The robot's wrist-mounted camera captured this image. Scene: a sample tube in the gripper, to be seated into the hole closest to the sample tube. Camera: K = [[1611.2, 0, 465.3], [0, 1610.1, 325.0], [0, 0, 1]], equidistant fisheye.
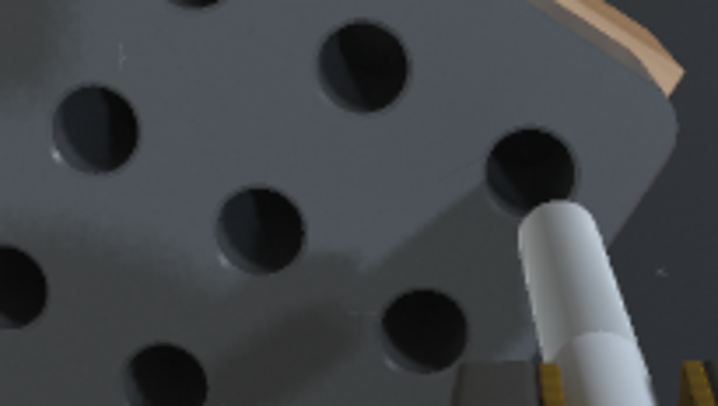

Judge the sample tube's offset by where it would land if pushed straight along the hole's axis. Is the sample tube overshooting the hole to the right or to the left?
right
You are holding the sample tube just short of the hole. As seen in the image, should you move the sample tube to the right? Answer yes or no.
No
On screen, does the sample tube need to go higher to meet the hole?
Yes
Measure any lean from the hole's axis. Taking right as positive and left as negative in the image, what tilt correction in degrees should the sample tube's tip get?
3.4°
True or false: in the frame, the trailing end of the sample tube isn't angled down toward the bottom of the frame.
False
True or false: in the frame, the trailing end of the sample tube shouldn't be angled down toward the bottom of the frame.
True
